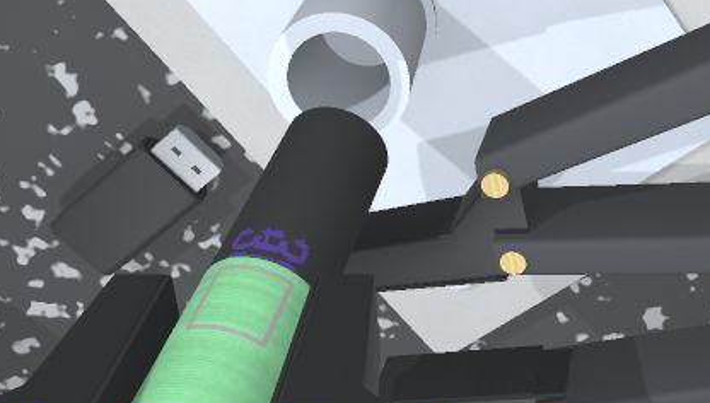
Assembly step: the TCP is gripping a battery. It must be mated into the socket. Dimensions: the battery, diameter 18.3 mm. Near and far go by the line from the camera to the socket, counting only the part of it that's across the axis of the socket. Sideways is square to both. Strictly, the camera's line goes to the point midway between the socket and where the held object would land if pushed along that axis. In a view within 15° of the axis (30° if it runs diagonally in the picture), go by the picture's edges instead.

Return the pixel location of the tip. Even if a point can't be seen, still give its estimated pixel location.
(338, 148)

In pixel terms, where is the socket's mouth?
(338, 81)

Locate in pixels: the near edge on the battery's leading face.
(353, 111)

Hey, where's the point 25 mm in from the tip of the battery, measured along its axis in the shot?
(290, 244)

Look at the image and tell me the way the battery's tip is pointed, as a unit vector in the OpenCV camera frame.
[0.15, -0.64, 0.75]

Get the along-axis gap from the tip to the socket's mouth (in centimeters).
1.09 cm

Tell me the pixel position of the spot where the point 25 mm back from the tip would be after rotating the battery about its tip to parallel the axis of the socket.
(310, 217)

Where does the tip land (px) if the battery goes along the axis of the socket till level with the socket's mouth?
(347, 123)

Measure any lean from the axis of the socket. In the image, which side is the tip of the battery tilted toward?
Right

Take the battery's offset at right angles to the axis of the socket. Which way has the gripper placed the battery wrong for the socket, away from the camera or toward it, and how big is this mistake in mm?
Away from the camera, 7.1 mm.

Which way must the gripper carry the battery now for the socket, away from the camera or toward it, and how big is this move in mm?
Toward the camera, 7.1 mm.

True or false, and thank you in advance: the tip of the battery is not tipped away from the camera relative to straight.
True

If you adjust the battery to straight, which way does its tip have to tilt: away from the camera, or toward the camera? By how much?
Away from the camera, 15 degrees
